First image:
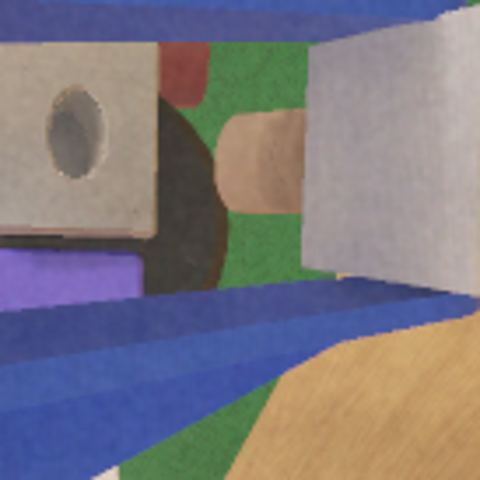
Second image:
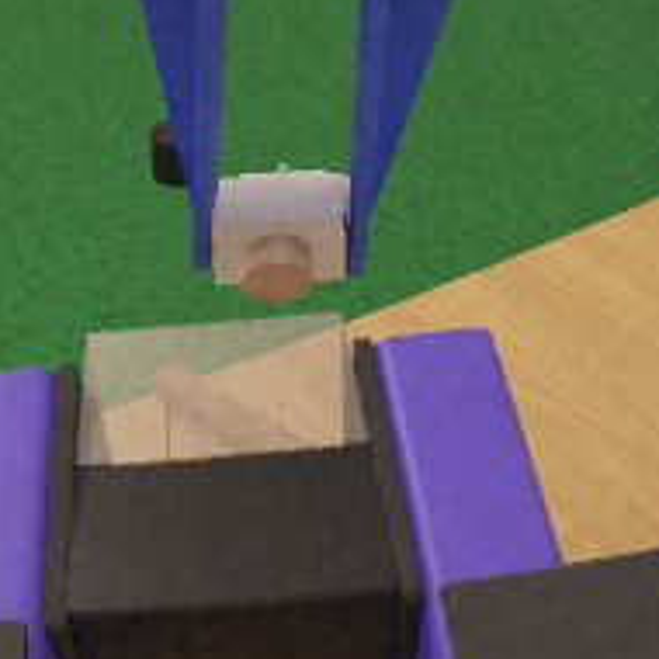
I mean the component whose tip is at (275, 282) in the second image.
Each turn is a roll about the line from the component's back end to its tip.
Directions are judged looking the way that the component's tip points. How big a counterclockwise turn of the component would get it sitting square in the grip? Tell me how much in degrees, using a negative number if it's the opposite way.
6
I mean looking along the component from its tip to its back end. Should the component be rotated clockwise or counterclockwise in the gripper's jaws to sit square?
Clockwise
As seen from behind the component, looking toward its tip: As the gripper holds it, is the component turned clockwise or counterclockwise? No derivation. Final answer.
Clockwise
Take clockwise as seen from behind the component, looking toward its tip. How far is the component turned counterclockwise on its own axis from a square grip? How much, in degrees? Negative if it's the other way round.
-6
